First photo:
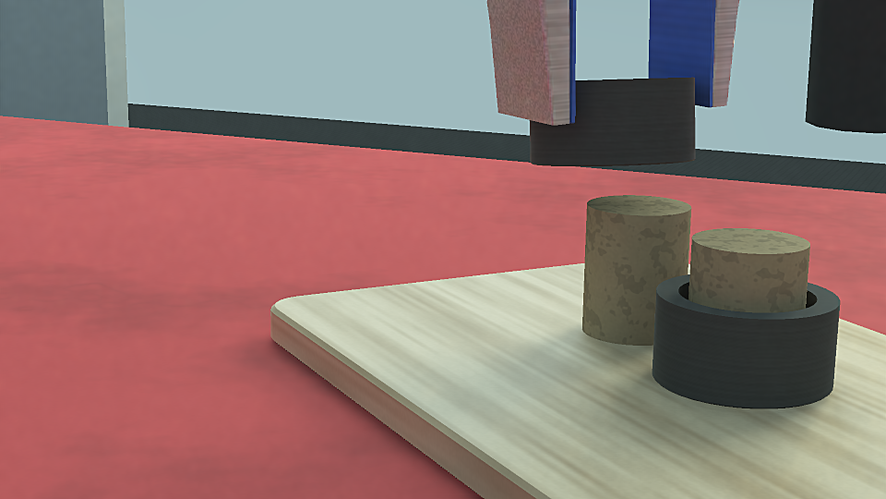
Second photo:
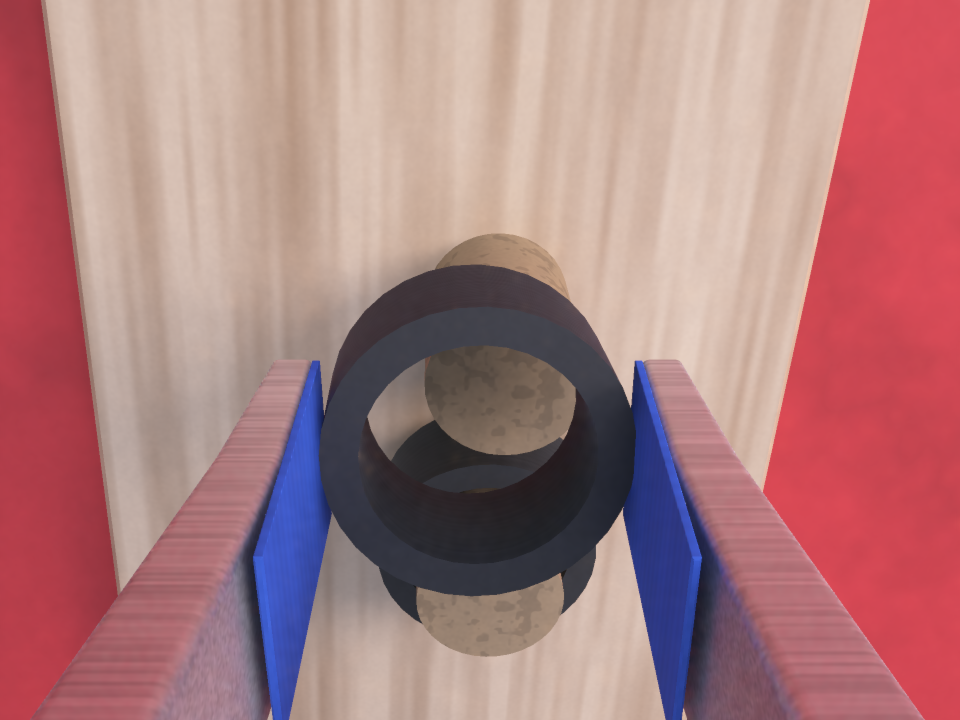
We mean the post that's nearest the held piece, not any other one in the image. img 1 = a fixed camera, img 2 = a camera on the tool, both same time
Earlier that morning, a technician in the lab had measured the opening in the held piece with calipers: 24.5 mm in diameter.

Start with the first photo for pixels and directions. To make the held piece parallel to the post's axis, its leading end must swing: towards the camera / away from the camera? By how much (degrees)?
away, 7 deg
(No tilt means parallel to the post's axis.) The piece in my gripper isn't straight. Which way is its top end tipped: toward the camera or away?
Away from the camera.
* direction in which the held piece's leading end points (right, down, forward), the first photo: [0.03, 0.99, 0.11]
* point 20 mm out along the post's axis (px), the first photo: (643, 104)
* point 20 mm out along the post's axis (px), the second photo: (518, 474)
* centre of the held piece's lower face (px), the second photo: (471, 399)
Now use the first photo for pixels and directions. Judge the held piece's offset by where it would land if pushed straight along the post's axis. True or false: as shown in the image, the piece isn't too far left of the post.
False
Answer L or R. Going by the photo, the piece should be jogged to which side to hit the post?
R
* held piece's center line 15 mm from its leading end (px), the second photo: (478, 454)
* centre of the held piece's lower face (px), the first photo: (612, 161)
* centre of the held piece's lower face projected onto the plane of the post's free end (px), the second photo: (469, 364)
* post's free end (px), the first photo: (639, 205)
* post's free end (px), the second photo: (507, 385)
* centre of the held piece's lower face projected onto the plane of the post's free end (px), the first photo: (610, 204)
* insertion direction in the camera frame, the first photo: [-0.01, 0.97, 0.23]
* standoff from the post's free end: 8.6 mm
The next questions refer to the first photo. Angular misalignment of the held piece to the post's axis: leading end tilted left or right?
right
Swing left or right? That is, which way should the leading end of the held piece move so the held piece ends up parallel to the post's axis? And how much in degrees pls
left, 3 deg
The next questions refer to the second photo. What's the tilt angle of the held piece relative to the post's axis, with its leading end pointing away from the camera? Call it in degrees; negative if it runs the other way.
7
